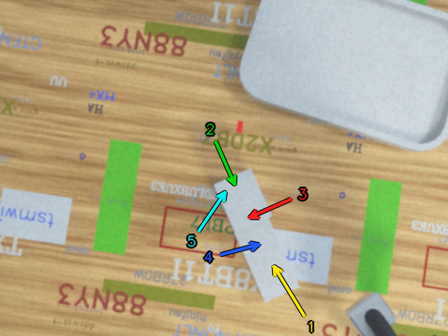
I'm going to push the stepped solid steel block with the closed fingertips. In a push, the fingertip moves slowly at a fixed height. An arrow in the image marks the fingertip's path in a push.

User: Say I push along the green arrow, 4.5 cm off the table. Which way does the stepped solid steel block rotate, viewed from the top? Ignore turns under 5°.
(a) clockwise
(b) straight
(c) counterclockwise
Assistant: b
